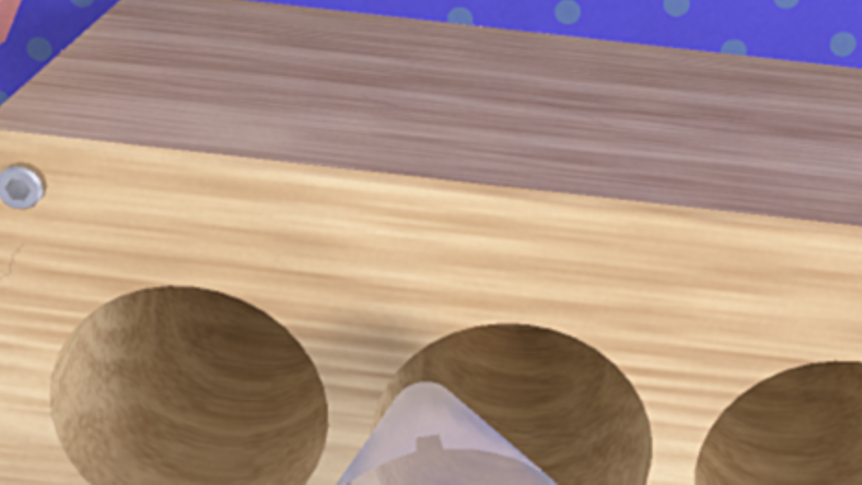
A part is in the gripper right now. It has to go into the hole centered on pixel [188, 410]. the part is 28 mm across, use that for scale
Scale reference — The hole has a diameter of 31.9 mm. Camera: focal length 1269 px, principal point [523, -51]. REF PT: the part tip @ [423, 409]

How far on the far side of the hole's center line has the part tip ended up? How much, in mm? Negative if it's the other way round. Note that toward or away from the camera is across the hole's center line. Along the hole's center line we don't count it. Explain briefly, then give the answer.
Tip at [423, 409], hole at [188, 410]
Gap along the axis ≈ 1.7 mm
Pushed straight in, it lands at [425, 400]
Its miss has a component of 79.5 px to the near side
Scale that way ≈ 7.64 px/mm
Offset = 79.5 / 7.64 = 10.4 mm
So: -10.4
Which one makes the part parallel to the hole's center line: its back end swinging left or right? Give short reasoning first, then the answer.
Tip at [423, 409]
10 mm back along its center line: [430, 469]
If it were straight, that would be at [412, 468]
The difference has a component of 16.7 px right
At about 9.65 px/mm, that's 16.7 / 9.65 = 1.7 mm
Its back end leans asin(1.7 / 10) = 10° that way, so its tip points left
So: left
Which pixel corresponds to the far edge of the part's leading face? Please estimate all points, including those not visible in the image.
[414, 435]
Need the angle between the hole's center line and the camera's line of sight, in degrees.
39 degrees
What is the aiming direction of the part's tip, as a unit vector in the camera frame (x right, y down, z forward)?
[-0.14, -0.27, 0.95]
